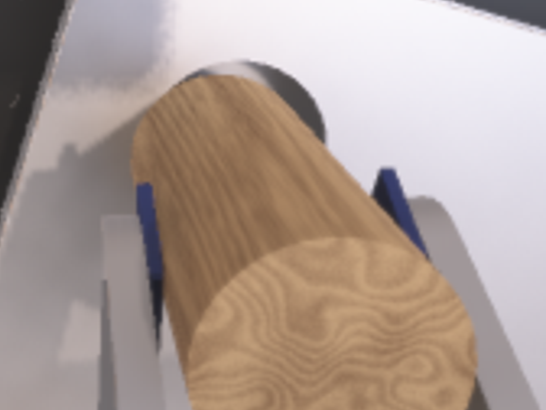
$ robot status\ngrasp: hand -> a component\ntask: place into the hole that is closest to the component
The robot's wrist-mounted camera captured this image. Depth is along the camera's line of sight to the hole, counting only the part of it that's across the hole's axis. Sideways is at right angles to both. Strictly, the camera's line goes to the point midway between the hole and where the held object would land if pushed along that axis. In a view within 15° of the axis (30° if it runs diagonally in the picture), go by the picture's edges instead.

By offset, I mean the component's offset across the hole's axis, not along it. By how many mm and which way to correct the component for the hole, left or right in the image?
3.3 mm right
